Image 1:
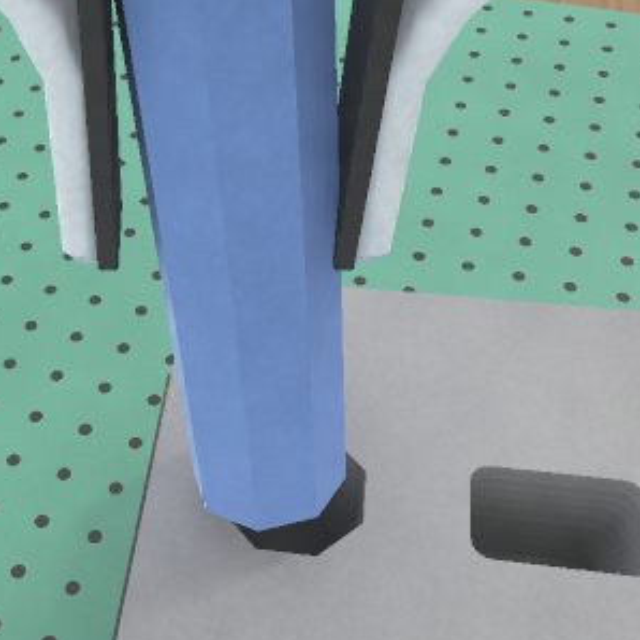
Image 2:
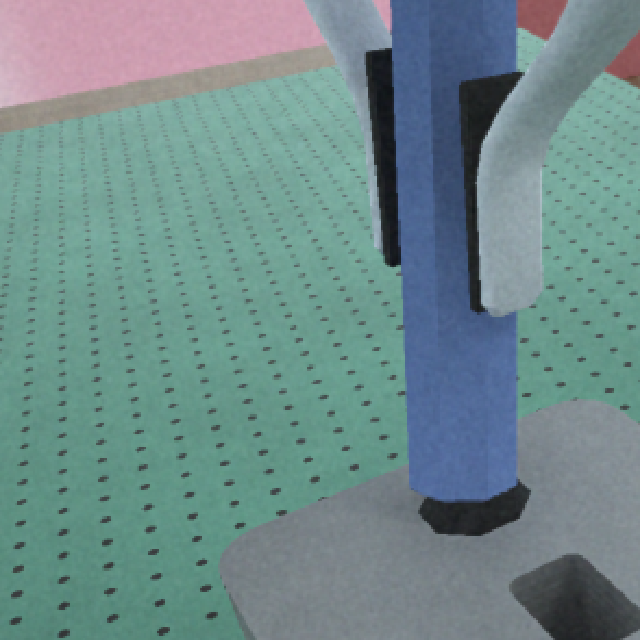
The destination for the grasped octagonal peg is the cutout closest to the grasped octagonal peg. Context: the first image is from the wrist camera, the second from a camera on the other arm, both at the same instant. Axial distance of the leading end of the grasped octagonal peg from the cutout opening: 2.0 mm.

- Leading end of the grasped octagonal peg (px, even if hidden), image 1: (268, 479)
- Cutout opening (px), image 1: (293, 488)
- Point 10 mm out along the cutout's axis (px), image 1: (297, 440)
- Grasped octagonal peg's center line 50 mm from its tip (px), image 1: (224, 26)
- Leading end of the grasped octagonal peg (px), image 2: (462, 483)
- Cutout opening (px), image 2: (474, 501)
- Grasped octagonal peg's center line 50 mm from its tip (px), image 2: (455, 138)
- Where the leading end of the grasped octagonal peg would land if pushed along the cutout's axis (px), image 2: (464, 494)
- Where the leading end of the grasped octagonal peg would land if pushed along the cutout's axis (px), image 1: (268, 488)
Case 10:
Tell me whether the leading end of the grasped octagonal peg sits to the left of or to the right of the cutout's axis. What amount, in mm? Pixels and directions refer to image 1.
Left, 3 mm
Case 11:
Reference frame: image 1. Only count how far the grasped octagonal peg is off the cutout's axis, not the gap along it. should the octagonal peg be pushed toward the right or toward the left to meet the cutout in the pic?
toward the right
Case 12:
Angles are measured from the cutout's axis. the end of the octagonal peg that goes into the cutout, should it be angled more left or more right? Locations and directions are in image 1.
left
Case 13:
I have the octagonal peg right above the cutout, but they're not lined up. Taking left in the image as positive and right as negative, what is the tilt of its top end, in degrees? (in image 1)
6.1°
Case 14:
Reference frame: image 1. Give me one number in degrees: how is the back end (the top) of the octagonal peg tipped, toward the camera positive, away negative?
-13.2°
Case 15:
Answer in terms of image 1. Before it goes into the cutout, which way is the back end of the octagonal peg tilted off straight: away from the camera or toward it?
The back end is tilted 13.2° away from the camera.
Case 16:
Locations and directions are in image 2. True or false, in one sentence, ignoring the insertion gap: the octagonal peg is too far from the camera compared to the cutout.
True, it is too far from the camera.
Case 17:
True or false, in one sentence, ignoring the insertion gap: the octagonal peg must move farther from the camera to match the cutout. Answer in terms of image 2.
False, it must not move farther from the camera.
